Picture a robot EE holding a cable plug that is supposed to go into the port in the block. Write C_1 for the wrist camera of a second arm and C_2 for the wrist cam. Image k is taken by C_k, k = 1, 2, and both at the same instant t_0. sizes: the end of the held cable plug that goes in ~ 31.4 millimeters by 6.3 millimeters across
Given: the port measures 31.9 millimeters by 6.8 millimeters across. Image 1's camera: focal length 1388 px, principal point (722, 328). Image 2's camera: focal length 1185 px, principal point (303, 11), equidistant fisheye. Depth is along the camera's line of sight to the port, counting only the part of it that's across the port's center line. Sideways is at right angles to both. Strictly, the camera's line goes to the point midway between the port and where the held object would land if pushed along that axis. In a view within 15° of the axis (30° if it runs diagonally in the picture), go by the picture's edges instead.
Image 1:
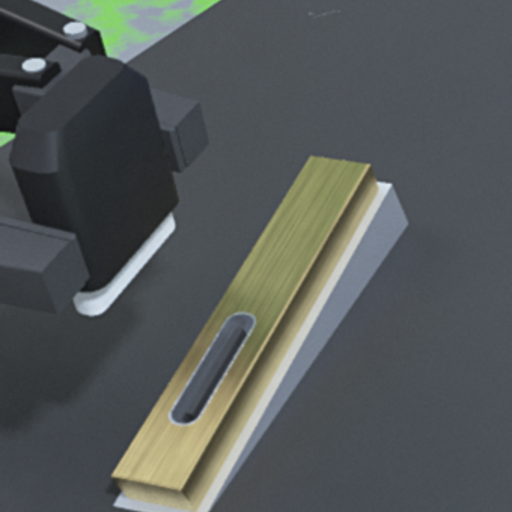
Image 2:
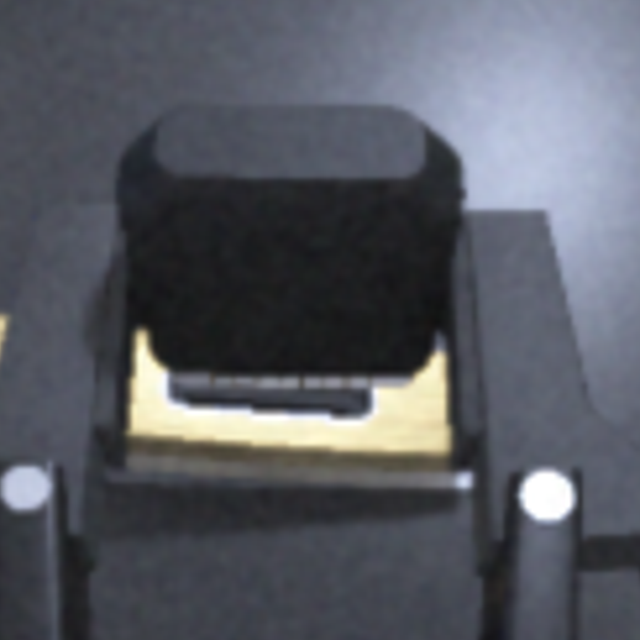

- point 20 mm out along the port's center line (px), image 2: (287, 343)
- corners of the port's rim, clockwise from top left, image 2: (166, 363), (374, 379), (374, 420), (163, 405)

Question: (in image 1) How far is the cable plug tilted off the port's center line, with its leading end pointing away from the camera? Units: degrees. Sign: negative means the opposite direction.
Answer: 0
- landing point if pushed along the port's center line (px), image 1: (184, 358)
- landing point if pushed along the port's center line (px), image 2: (262, 443)
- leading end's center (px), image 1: (127, 265)
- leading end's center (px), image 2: (291, 365)
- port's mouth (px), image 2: (270, 393)

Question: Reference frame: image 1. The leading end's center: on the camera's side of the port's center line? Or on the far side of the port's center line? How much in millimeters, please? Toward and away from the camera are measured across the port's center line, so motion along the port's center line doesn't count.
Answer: far side, 6.9 mm

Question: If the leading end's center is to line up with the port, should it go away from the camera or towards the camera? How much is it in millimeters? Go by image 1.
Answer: towards, 6.9 mm
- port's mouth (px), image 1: (213, 367)
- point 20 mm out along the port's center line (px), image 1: (180, 311)

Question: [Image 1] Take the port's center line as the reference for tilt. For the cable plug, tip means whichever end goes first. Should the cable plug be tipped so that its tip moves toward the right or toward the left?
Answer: Its tip should move toward the right.

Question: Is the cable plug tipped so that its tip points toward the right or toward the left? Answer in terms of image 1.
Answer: Its tip points toward the left.
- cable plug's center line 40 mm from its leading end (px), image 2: (290, 170)
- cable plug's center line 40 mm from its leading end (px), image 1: (78, 112)
